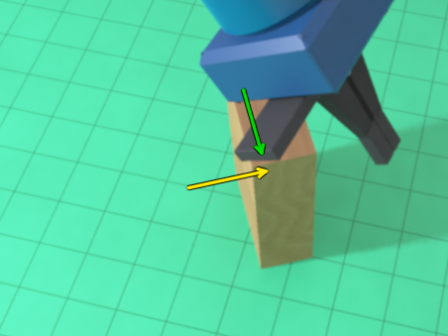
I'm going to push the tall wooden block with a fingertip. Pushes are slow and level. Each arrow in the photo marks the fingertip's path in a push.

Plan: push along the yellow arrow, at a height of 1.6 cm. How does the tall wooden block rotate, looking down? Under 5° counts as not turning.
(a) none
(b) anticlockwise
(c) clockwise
c

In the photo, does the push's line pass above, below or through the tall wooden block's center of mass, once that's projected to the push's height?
Above it

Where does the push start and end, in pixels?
From (188, 187) to (266, 171)
